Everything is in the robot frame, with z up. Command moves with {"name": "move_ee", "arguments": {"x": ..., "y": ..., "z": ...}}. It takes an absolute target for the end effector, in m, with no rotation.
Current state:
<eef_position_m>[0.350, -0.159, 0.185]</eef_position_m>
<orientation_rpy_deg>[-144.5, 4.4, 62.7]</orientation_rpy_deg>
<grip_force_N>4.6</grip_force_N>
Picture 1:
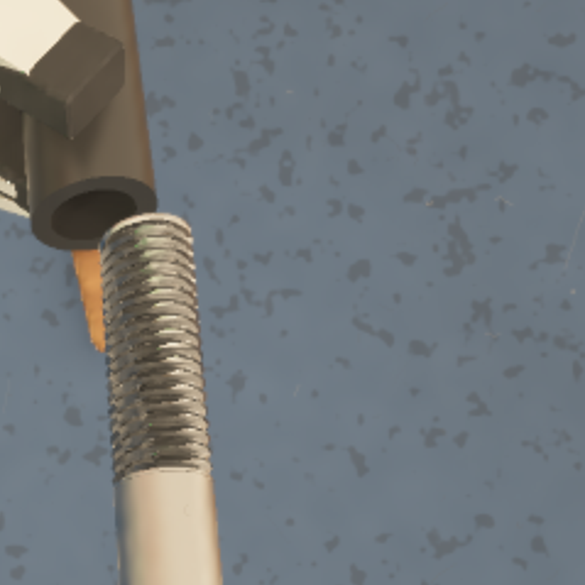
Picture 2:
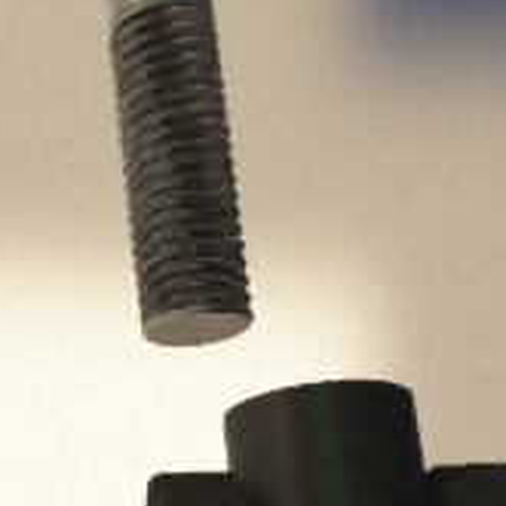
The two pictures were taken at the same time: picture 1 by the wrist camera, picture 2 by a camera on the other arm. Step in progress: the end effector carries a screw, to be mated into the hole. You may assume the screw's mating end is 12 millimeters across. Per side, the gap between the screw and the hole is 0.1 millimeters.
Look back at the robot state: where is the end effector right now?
[0.350, -0.159, 0.185]
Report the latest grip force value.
4.6 N
